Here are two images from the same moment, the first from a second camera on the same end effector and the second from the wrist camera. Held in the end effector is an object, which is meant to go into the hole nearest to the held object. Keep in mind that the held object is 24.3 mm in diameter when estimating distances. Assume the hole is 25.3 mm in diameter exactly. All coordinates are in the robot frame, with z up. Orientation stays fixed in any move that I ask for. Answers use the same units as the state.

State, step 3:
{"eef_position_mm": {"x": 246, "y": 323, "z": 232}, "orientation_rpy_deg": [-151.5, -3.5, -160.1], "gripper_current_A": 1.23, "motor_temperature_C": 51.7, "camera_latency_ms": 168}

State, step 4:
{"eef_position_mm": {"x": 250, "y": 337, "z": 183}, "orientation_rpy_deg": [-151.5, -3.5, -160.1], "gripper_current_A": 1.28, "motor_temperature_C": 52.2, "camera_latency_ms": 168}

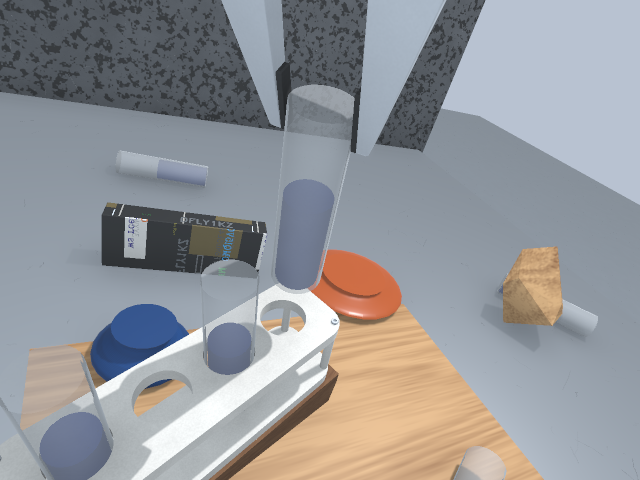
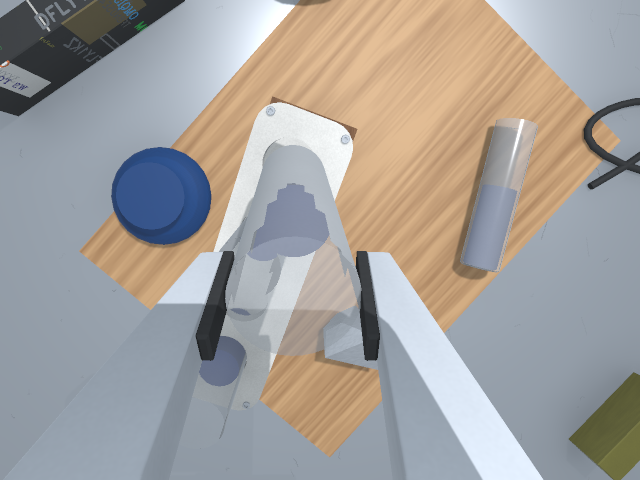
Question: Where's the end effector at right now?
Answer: {"x": 250, "y": 337, "z": 183}
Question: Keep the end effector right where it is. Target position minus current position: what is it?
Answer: {"x": 0, "y": 0, "z": 0}
